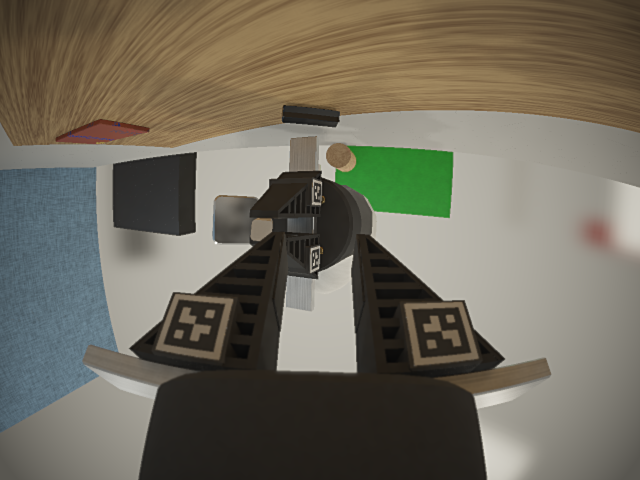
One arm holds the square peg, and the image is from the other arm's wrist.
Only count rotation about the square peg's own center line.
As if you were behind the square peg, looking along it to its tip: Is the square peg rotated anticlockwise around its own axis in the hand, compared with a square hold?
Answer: yes
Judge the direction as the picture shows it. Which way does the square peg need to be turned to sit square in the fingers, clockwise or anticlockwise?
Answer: anticlockwise
